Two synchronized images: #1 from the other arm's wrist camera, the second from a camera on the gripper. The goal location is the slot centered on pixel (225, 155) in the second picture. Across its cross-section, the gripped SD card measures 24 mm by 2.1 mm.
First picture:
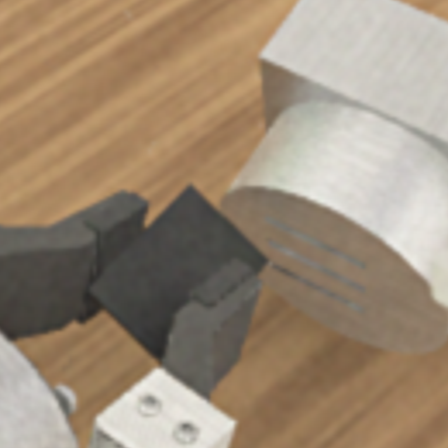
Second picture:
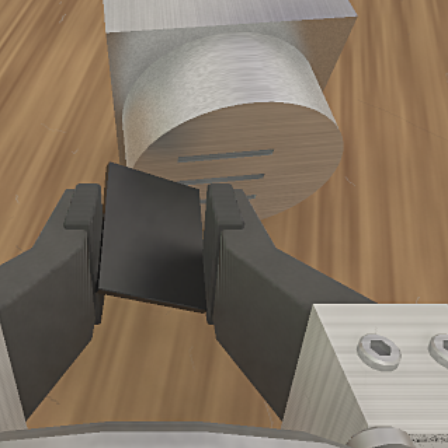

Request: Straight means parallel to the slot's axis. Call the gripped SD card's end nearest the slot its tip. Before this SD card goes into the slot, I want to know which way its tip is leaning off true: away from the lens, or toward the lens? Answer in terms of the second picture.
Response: Away from the lens
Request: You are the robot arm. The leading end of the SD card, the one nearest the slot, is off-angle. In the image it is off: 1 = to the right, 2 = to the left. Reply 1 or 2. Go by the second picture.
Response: 1
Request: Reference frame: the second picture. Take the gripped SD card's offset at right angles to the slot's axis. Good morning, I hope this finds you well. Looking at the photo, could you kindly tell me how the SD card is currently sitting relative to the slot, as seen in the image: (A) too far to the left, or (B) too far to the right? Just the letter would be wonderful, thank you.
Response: A
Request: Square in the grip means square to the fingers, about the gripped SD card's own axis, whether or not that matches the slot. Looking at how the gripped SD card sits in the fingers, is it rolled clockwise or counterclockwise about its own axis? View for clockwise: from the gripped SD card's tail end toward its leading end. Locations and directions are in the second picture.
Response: clockwise
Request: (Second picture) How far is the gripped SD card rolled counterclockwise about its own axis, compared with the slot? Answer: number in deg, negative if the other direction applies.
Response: -26
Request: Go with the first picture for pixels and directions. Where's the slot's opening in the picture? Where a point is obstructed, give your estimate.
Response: (315, 242)
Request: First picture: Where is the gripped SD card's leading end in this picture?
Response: (228, 222)
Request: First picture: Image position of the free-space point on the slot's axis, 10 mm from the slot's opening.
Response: (291, 280)
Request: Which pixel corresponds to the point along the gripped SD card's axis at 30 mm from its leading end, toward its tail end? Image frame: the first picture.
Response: (135, 325)
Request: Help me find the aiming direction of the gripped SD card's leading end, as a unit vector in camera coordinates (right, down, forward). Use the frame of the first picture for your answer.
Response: [0.56, -0.59, 0.58]
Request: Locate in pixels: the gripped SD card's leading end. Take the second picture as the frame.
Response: (154, 177)
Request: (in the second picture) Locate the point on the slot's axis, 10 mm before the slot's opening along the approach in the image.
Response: (234, 188)
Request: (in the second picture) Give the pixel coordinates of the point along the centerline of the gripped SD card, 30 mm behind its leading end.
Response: (154, 292)
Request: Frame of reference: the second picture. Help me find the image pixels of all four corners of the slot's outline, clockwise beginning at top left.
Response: (178, 156), (274, 148), (272, 154), (177, 162)
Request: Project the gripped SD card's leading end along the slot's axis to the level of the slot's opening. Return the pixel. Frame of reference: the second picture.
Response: (152, 162)
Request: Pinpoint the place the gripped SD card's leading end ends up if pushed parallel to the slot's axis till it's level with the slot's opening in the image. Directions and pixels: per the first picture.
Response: (240, 206)
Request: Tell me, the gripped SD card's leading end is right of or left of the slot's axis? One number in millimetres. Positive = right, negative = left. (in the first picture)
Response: -17.6
